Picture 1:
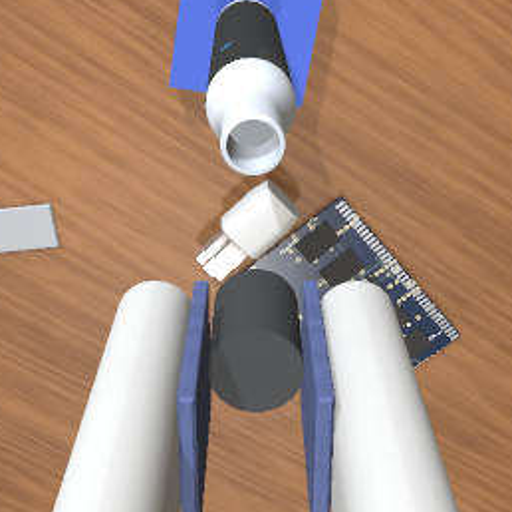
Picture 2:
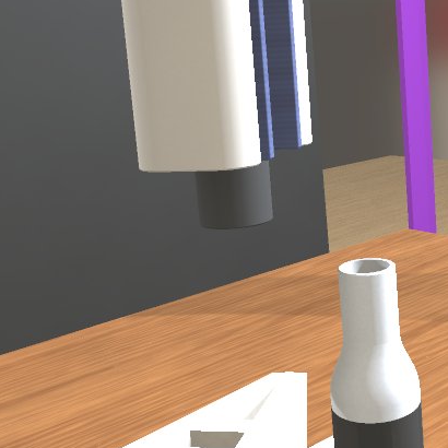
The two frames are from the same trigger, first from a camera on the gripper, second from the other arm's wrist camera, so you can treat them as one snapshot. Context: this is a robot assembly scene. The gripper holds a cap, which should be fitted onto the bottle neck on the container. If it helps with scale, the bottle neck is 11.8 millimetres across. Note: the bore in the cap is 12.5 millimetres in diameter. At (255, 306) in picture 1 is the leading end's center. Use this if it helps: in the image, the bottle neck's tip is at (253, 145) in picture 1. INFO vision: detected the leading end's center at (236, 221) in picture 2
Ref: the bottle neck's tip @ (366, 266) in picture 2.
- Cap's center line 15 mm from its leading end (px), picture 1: (255, 349)
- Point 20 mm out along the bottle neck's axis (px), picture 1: (255, 184)
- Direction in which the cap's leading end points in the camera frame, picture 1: [0.00, -0.37, 0.93]
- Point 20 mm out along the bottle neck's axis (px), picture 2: (359, 169)
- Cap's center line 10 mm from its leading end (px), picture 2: (232, 174)
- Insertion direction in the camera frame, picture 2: [0.06, 0.98, 0.18]
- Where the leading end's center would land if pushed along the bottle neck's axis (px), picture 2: (241, 266)
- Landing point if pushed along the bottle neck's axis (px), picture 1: (254, 281)
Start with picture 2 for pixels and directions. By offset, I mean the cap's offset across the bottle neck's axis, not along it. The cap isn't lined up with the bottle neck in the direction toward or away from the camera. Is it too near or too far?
Too far
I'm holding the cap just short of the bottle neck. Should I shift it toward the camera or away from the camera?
I should shift it toward the camera.
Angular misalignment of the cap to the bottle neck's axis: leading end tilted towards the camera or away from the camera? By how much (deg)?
1 degree towards
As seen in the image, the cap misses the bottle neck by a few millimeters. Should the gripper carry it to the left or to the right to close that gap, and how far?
To the right, 25.8 mm
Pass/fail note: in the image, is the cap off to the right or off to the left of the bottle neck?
Off to the left
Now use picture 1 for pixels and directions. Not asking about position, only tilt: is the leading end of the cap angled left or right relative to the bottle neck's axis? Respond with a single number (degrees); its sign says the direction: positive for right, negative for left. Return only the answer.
1
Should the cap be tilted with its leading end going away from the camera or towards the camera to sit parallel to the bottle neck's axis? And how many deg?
1 degree towards
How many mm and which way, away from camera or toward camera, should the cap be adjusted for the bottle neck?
27.2 mm toward the camera.
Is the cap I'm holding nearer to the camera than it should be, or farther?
It's farther than it should be.
